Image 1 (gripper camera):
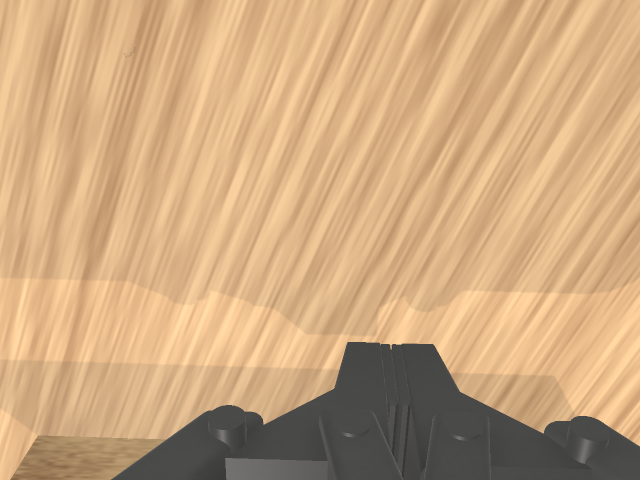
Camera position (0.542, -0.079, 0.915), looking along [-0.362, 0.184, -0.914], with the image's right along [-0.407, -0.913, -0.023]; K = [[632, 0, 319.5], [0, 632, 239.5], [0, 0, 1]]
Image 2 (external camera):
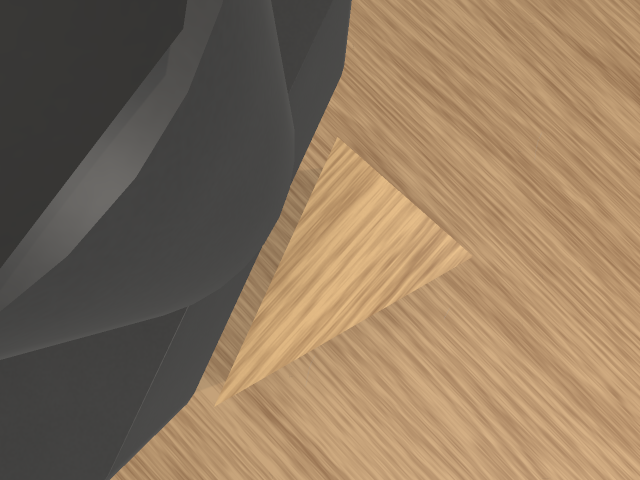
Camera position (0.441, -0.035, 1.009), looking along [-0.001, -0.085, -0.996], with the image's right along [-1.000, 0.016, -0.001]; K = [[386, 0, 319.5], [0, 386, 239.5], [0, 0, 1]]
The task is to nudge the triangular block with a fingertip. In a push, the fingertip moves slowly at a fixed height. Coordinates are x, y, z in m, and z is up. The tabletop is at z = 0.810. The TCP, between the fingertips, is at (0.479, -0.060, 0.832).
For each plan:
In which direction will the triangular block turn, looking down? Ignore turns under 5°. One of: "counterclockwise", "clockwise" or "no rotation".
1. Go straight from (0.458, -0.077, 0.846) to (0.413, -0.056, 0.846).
clockwise
